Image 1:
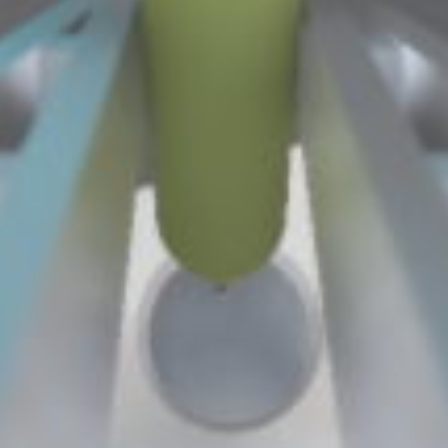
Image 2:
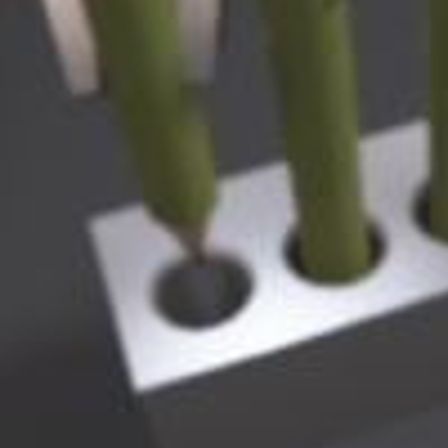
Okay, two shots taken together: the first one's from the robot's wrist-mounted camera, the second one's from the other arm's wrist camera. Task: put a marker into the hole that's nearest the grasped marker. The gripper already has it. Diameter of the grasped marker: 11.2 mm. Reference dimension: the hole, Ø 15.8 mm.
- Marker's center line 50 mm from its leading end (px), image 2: (131, 16)
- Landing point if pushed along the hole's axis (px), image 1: (221, 318)
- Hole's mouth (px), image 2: (202, 287)
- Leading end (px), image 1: (221, 285)
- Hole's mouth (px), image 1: (229, 327)
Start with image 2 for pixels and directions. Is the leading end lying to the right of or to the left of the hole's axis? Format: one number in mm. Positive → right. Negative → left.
0.5
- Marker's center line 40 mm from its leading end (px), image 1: (220, 52)
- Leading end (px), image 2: (198, 261)
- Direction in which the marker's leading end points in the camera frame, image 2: [0.07, 0.61, 0.79]
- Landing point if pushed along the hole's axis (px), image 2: (206, 291)
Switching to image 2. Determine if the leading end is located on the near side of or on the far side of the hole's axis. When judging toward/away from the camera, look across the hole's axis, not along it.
Near side
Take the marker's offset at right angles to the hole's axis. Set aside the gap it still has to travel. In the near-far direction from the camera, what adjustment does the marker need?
Move it farther from the camera.
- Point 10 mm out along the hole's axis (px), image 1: (229, 284)
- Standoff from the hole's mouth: 7.8 mm
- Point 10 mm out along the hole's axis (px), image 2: (191, 248)
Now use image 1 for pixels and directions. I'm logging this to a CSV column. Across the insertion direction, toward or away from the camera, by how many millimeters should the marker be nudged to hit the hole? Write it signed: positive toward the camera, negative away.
0.8
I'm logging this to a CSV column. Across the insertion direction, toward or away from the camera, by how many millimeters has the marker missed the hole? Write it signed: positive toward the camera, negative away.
-0.8
